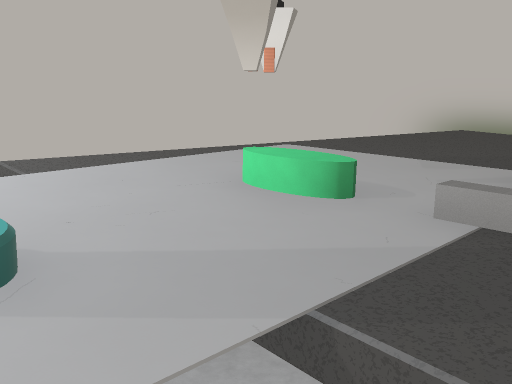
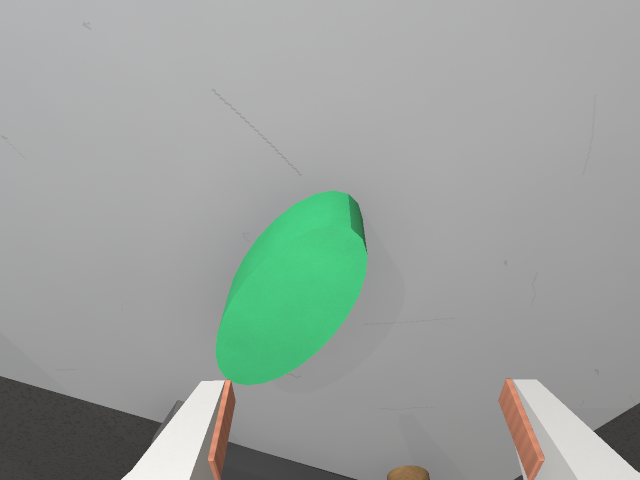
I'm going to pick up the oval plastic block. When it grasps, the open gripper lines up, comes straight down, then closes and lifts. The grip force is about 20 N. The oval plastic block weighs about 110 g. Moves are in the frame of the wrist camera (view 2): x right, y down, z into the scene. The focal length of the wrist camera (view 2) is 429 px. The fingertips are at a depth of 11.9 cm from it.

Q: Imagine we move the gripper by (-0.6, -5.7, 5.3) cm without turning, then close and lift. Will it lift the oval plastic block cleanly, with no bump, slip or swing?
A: No
